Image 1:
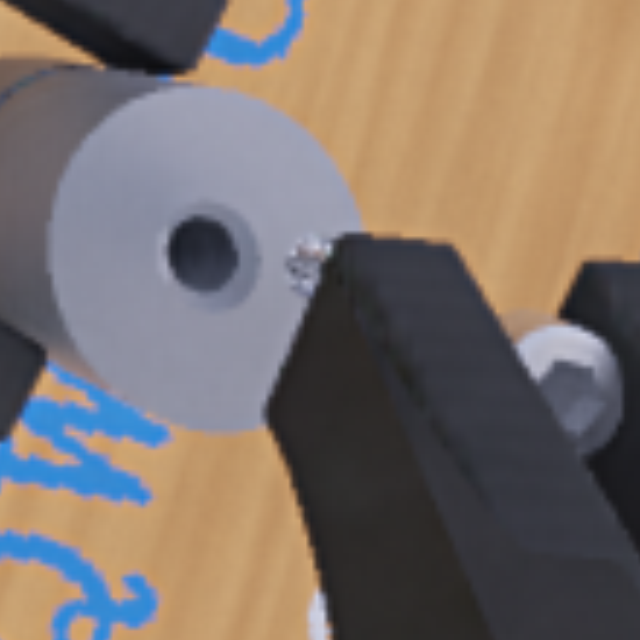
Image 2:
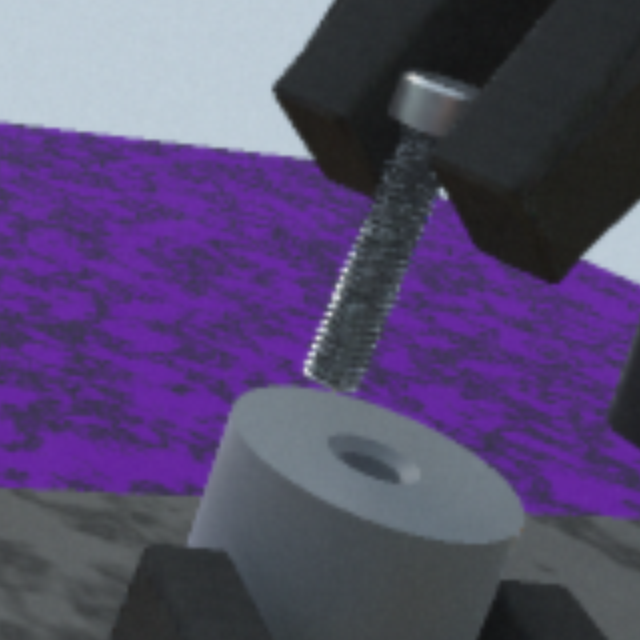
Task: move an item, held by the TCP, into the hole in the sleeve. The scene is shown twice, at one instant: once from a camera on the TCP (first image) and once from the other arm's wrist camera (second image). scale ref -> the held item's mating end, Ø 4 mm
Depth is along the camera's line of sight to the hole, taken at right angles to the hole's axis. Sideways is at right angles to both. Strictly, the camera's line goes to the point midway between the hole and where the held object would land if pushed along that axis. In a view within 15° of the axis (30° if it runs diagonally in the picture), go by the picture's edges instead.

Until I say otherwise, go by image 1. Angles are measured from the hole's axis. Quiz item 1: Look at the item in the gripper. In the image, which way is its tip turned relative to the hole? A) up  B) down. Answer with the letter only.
A
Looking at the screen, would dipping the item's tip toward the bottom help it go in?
Yes
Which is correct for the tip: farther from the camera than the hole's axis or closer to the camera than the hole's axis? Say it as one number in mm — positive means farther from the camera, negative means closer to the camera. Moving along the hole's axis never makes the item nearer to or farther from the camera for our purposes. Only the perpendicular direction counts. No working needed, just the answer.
+4.5
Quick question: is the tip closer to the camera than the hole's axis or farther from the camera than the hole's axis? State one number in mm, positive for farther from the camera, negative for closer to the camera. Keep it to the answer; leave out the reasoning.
+4.5
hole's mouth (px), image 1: [209, 257]
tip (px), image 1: [317, 267]
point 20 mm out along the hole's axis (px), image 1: [388, 319]
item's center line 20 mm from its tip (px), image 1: [520, 371]
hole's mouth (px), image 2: [373, 458]
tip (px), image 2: [329, 380]
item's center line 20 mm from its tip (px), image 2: [431, 134]
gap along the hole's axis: 3.7 mm
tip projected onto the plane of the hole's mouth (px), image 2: [314, 424]
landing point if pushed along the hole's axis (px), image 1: [286, 257]
